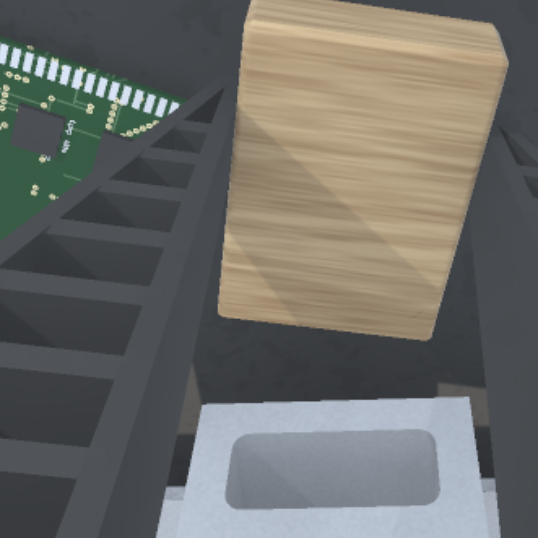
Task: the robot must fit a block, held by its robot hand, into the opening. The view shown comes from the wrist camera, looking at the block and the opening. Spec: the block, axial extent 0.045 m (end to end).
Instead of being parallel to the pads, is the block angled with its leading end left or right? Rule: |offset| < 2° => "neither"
neither
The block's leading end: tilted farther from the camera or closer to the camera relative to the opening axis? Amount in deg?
farther, 1°
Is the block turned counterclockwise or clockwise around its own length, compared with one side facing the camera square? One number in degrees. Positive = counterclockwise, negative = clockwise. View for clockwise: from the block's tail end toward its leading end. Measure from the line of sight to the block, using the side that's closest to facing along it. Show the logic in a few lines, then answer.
Across its leading end, its midline runs from (227, 295) to (421, 318)
Square to the camera, that would run from (229, 288) to (421, 325)
So it's rolled about 5° counterclockwise
So: +5
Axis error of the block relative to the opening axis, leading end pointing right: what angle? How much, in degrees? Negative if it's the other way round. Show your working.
Leading end at (325, 306)
30 mm back along its center line: (358, 129)
If it were straight, that would be at (308, 127)
The difference has a component of 49.1 px right
At about 8.09 px/mm, that's 49.1 / 8.09 = 6.1 mm
Its tail end leans asin(6.1 / 30) = 12° that way, so its leading end points left
So: -12
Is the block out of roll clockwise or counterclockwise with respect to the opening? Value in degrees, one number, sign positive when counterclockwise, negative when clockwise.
0
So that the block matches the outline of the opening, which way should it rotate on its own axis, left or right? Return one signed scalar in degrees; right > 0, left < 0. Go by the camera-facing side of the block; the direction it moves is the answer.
0
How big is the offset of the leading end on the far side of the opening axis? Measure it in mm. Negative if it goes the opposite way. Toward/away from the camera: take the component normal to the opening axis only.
+3.6
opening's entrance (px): (332, 467)
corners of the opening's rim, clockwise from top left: (234, 434), (434, 428), (441, 505), (222, 510)
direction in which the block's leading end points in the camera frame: [-0.15, 0.84, 0.52]
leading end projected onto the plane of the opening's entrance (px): (338, 447)
